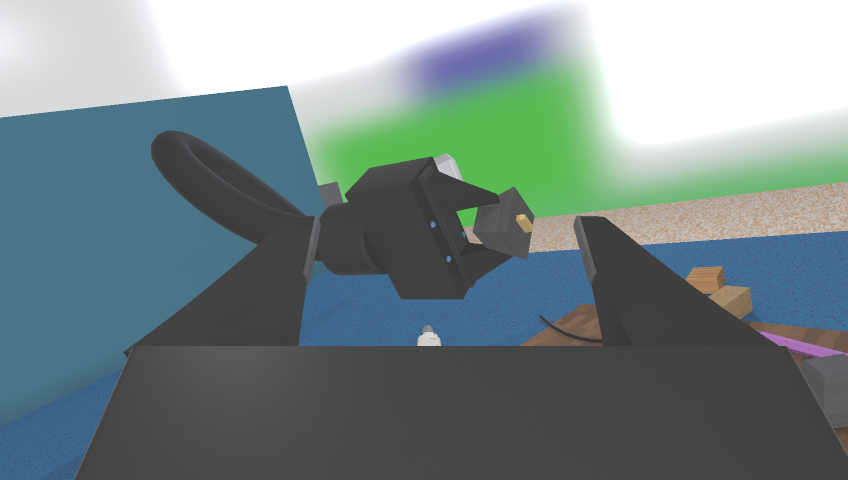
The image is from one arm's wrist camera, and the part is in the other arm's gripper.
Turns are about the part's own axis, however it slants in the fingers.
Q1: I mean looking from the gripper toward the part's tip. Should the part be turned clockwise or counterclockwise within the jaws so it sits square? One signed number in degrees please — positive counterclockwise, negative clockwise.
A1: 23.3
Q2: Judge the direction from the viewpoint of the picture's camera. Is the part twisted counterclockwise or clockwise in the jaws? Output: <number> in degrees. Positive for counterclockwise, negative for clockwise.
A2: 23.3
